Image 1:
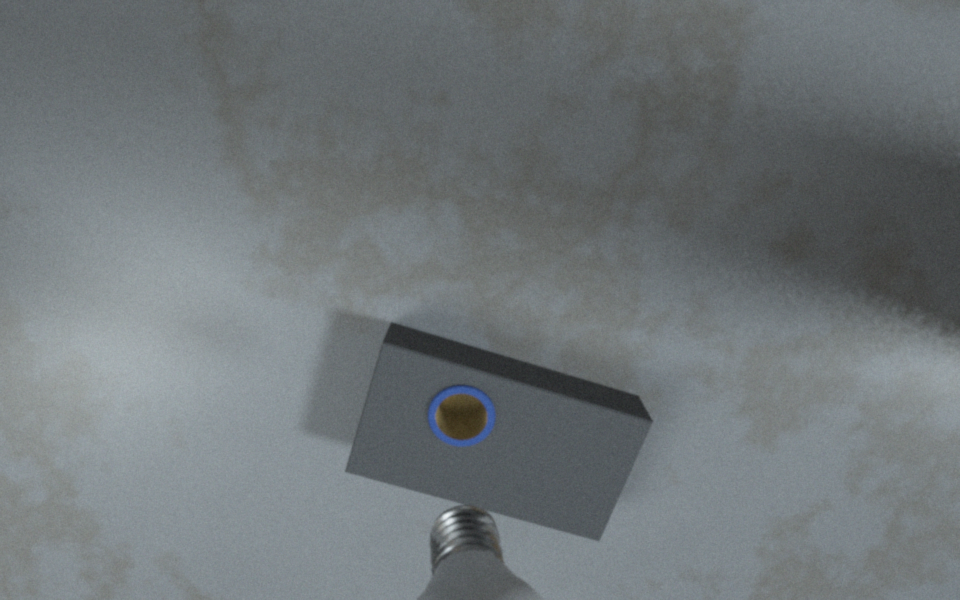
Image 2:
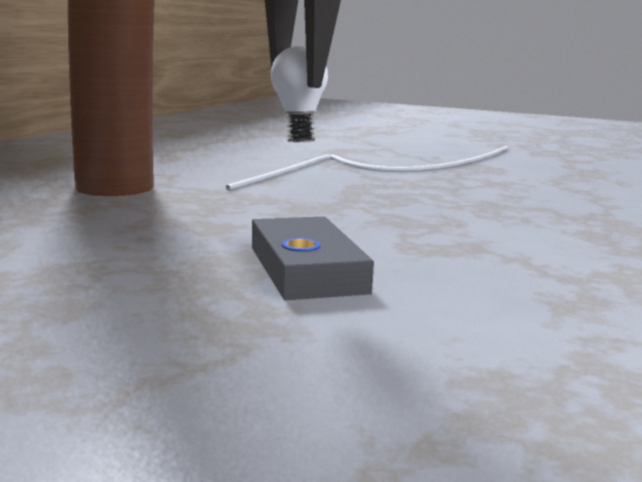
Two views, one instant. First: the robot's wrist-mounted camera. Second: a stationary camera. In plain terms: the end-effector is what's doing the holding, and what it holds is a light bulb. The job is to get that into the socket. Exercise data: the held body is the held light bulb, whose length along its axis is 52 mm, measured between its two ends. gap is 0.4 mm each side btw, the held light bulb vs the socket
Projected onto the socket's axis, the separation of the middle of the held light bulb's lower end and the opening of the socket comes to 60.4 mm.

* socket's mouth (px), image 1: (461, 417)
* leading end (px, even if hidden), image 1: (463, 532)
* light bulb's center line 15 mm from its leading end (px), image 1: (469, 576)
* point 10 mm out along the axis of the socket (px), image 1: (460, 431)
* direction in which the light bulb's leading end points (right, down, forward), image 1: [-0.11, -0.29, 0.95]
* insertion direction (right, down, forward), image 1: [0.00, -0.29, 0.96]
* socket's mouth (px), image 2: (301, 243)
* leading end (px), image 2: (301, 141)
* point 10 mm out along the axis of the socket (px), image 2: (301, 227)
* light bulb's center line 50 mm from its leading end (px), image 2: (298, 50)
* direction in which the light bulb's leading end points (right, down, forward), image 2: [0.03, 0.98, 0.20]
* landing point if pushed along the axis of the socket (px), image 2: (298, 242)
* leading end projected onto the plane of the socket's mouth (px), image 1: (468, 415)
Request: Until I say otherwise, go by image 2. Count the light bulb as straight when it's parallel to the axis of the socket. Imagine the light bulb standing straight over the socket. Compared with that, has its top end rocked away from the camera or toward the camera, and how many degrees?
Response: Away from the camera, 5 degrees.
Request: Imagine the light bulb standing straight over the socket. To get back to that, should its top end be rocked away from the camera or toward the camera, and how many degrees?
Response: Toward the camera, 5 degrees.
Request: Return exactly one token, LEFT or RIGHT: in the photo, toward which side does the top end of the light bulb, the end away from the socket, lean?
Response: LEFT
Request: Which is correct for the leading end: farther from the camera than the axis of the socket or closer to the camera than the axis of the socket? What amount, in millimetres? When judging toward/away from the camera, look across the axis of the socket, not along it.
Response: farther, 1.6 mm
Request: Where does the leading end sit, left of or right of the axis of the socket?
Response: left
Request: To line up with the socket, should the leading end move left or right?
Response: right
